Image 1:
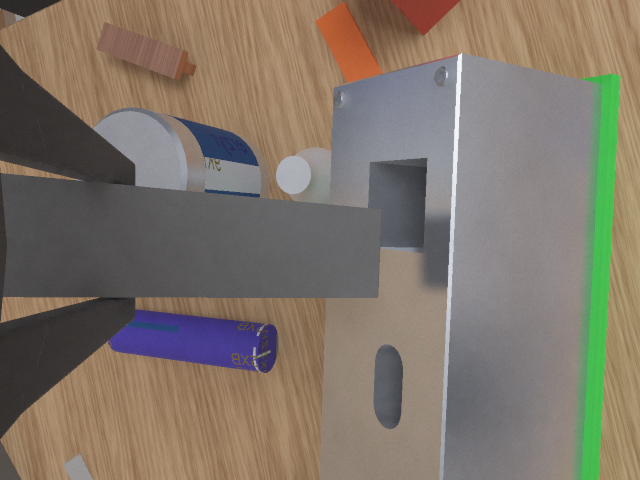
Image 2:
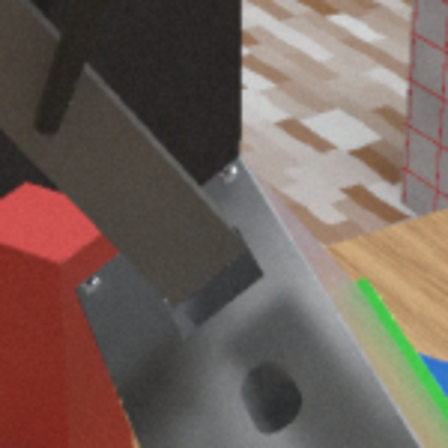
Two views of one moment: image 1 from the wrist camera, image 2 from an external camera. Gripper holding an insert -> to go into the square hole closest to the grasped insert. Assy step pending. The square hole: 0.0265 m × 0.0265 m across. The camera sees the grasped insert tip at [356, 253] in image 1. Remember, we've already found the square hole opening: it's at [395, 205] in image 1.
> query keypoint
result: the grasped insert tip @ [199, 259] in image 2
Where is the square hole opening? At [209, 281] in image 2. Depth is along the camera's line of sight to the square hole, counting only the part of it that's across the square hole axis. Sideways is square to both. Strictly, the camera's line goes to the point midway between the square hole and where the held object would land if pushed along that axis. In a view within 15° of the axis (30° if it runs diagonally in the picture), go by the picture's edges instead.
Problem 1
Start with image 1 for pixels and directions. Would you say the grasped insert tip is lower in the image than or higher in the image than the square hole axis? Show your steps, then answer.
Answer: Tip at [356, 253], square hole at [395, 205]
Gap along the axis ≈ 16.4 mm
Pushed straight in, it lands at [401, 252]
Its miss has a component of 47.6 px down in the image
Scale that way ≈ 3.42 px/mm
Offset = 47.6 / 3.42 = 13.9 mm
=> Lower
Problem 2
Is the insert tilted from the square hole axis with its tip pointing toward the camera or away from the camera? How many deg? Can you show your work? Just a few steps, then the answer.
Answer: If it were straight, the insert would be seen about 54° from end-on
It's seen about 54° from end-on
Its rear end leans 54 - 54 = 0°
=> 0°
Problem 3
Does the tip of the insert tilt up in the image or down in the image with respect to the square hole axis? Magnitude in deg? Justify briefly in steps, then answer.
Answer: Tip at [356, 253]
50 mm back along its center line: [183, 244]
If it were straight, that would be at [183, 253]
The difference has a component of 9.0 px up in the image
At about 4.24 px/mm, that's 9.0 / 4.24 = 2.1 mm
Its rear end leans asin(2.1 / 50) = 2° that way, so its tip points down in the image
=> Down, 2°
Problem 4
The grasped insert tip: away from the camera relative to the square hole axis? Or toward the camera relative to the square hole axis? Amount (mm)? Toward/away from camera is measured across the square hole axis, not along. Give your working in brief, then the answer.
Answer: Image 1: tip at [356, 253], square hole at [395, 205]
Image 2: tip at [199, 259], square hole at [209, 281]
Let g be the gap along the axis, d the offset away from image 1's camera, and s the offset downward in image 1
s ≈ 13.9 mm
In image 1 it looks 10.0 mm out along the axis: 0.78 g + 0.63 d - 0.03 s = 10.0
In image 2 it looks 1.8 mm across the axis (right is positive): -0.99 d - 0.13 s = 1.8
Solving: g = 16.3 mm, d = -3.6 mm
=> Toward, 3.6 mm
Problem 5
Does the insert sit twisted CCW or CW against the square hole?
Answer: It sits twisted 3° CCW.
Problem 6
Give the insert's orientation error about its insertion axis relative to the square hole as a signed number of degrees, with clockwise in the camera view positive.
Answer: -3°
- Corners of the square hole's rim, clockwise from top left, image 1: [369, 162], [427, 157], [423, 253], [366, 247]
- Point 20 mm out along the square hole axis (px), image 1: [338, 202]
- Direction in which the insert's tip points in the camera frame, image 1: [0.84, 0.05, 0.54]
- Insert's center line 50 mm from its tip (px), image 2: [75, 127]
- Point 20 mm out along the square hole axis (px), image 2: [164, 233]
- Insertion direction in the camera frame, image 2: [0.64, 0.61, 0.47]
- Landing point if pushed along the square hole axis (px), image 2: [236, 299]
